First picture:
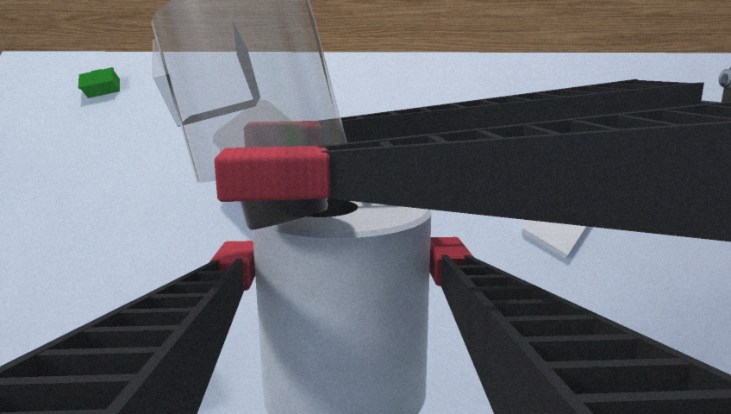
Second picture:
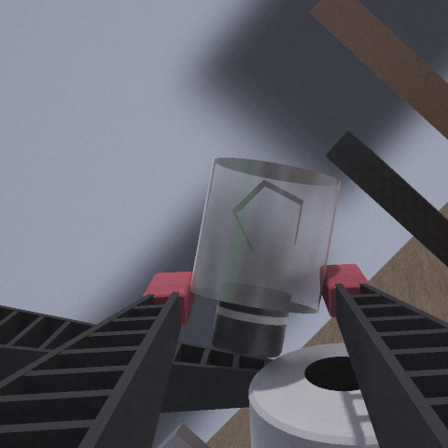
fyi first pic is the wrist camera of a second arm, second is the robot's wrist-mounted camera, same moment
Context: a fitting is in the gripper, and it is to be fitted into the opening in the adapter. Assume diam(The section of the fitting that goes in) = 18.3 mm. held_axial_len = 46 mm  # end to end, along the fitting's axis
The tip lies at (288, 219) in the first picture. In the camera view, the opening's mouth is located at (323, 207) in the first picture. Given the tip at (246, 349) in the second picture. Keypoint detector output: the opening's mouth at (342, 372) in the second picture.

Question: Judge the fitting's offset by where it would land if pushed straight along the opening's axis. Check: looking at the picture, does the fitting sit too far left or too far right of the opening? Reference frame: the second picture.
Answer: Too far left
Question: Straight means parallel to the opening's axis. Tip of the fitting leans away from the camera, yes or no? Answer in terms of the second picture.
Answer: No
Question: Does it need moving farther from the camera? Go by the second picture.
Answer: No.
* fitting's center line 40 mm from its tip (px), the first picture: (239, 39)
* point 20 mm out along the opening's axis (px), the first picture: (321, 132)
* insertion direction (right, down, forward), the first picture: [0.00, 0.96, 0.27]
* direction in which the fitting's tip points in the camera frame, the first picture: [0.25, 0.96, 0.07]
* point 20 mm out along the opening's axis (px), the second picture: (341, 294)
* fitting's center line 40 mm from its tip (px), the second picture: (273, 195)
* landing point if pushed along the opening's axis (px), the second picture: (246, 363)
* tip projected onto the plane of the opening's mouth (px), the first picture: (289, 236)
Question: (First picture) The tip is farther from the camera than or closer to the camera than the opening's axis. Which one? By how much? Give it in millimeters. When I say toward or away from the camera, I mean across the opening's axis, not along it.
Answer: closer, 23.4 mm
